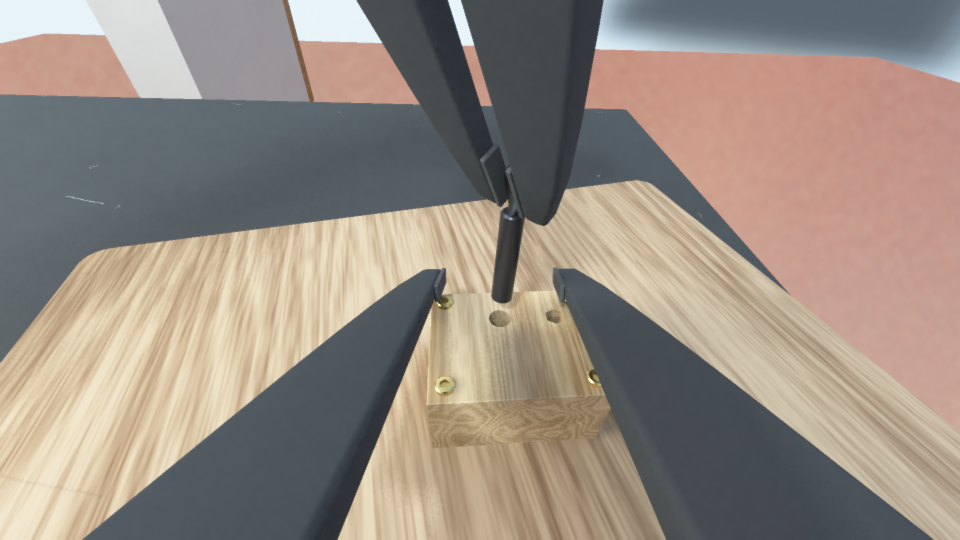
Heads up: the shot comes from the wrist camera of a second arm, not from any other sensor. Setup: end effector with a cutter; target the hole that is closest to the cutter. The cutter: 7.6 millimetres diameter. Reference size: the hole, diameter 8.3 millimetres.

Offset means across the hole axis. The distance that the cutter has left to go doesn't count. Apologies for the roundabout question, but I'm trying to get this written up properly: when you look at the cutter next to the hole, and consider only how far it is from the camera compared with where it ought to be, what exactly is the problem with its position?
It's too far from the camera
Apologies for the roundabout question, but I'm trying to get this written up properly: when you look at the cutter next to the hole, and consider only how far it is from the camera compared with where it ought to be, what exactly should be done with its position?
Move it closer to the camera
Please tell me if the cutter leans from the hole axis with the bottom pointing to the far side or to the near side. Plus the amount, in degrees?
3° to the near side
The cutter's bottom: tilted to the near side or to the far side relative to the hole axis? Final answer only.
Near side
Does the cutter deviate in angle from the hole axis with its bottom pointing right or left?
Left
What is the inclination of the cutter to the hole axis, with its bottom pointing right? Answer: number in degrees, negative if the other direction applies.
-2
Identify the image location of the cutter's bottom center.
(501, 297)
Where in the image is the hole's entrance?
(499, 318)
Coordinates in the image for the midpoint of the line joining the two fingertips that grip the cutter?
(516, 205)
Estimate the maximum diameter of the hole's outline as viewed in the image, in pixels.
22
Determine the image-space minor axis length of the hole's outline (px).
17
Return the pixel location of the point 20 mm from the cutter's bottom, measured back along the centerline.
(507, 253)
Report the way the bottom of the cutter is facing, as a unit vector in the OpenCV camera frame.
[-0.07, 0.77, 0.63]
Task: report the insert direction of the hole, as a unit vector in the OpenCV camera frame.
[-0.03, 0.75, 0.67]
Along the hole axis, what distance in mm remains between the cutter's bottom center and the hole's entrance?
10.5 mm
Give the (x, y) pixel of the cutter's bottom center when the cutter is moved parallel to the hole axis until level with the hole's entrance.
(499, 316)
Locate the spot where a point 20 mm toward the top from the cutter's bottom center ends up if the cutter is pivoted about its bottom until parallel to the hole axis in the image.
(505, 254)
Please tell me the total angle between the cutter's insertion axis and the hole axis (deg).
3
